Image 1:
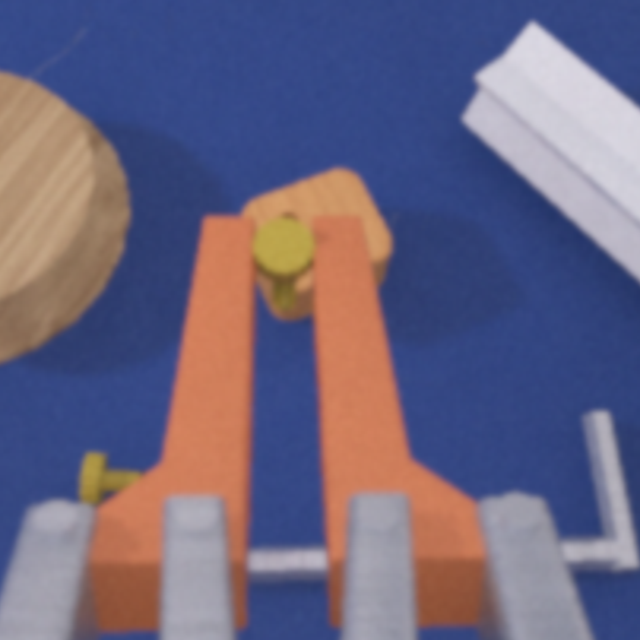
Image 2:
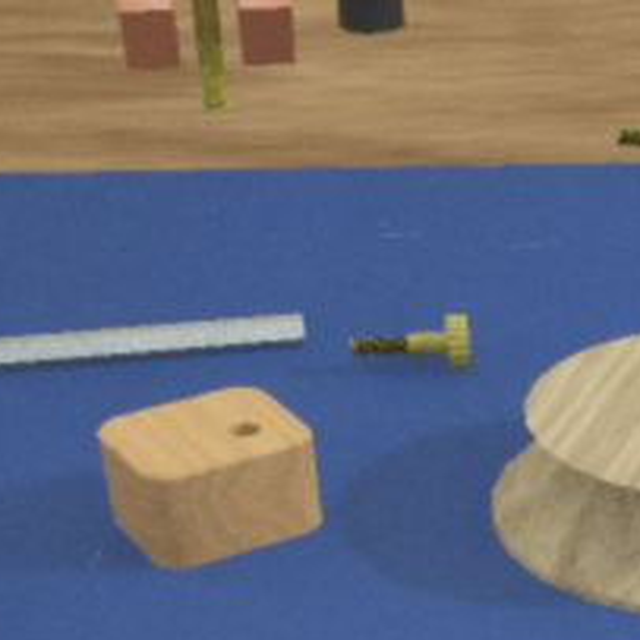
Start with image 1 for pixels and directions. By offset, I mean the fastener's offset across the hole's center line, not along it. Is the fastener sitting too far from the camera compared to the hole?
No
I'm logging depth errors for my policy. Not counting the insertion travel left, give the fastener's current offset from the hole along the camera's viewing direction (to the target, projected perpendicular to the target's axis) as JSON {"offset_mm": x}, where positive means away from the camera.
{"offset_mm": -33.9}
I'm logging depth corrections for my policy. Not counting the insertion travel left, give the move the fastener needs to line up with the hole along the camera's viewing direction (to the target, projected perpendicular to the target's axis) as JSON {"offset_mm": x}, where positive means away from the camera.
{"offset_mm": 33.9}
